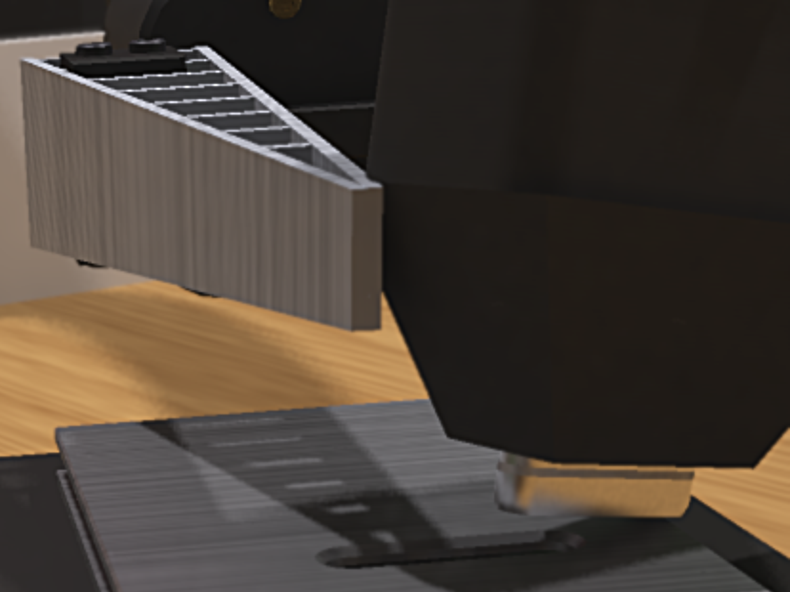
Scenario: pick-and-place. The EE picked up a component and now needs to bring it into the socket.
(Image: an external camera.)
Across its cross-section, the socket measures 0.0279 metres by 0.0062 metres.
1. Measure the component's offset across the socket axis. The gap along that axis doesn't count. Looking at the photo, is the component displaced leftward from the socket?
No
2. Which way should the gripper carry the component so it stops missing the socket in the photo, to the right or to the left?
It should carry it to the left.
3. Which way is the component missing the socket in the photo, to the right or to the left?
It's missing it to the right.
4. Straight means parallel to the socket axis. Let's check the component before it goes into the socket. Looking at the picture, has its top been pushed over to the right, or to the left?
Right
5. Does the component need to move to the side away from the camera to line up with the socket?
No
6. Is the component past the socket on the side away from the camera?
Yes
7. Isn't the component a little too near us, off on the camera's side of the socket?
No
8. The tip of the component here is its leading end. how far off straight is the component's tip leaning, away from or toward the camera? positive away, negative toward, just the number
-9°
